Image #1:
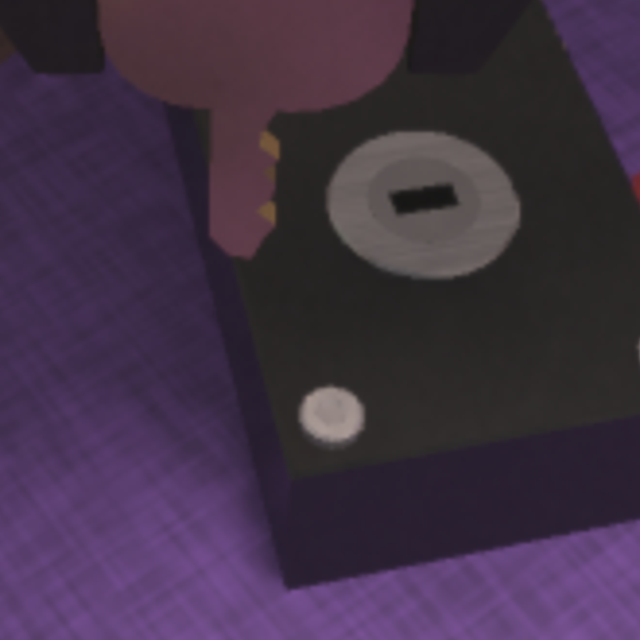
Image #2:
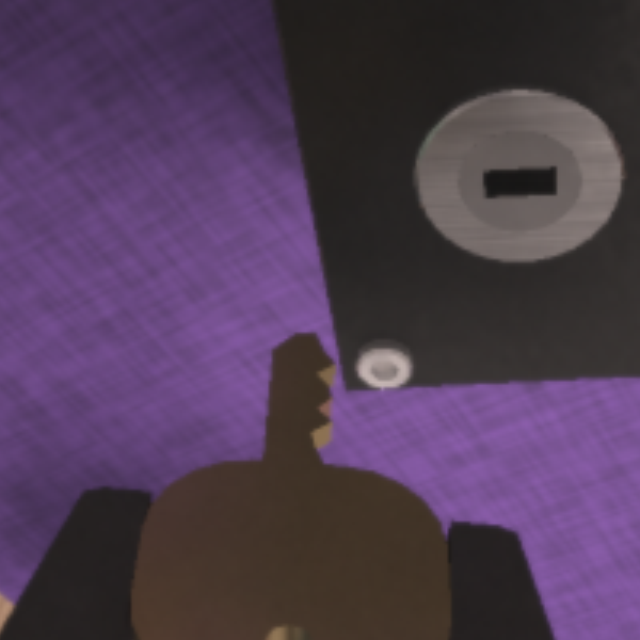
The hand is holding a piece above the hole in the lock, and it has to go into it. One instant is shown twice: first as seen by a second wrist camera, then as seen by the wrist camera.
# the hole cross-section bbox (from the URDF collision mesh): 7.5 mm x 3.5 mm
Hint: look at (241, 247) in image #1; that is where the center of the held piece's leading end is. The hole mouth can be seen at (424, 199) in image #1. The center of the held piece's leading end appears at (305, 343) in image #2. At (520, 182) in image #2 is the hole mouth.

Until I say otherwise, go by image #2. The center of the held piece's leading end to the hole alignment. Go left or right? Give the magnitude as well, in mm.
Right, 21.4 mm

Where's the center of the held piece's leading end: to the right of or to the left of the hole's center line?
Left

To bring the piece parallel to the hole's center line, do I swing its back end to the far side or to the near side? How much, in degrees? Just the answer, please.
Far side, 5°

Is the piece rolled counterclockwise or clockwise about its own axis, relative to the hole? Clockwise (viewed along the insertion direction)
Clockwise

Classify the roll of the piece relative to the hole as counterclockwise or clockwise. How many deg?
Clockwise, 12°

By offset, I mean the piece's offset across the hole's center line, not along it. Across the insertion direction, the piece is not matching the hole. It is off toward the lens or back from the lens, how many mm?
Back from the lens, 13.6 mm.

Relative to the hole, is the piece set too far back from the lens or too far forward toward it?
Too far back from the lens, 13.6 mm.

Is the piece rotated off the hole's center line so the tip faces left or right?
Left

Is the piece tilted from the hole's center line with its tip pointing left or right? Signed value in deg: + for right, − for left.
-3
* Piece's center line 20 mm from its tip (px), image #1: (249, 95)
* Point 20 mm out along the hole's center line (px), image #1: (441, 72)
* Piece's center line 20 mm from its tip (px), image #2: (298, 478)
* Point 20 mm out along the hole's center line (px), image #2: (530, 310)
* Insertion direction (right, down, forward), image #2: [0.06, -0.75, 0.66]
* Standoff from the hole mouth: 10.7 mm
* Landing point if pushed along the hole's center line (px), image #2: (314, 277)
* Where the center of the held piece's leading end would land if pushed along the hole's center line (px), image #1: (242, 310)
